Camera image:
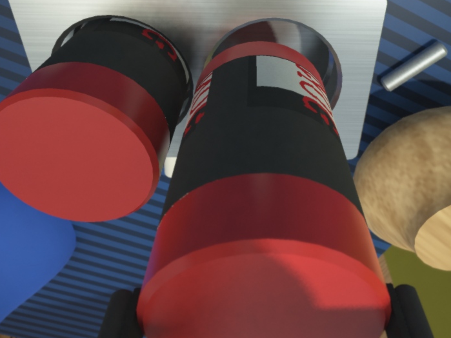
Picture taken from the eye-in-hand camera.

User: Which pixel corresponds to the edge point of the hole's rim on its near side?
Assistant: [270, 22]

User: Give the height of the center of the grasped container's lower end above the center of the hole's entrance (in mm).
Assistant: 9.7

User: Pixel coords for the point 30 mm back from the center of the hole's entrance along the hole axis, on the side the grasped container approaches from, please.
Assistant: [274, 117]

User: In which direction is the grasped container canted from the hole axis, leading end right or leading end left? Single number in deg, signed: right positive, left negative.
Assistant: -0.3

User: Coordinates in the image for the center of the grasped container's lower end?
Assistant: [259, 100]

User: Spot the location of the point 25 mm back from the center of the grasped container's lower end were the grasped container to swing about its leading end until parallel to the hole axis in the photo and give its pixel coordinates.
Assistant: [260, 128]

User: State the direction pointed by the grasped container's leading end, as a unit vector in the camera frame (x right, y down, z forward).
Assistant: [-0.01, -0.54, 0.84]

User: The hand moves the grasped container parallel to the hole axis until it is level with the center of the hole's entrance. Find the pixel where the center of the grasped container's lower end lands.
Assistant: [259, 90]

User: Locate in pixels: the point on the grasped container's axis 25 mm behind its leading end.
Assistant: [260, 128]

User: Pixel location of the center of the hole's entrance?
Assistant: [272, 85]

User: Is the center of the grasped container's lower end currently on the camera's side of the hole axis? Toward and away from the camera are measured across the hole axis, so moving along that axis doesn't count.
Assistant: no

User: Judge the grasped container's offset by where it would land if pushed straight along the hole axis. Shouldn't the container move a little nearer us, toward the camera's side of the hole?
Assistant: Yes
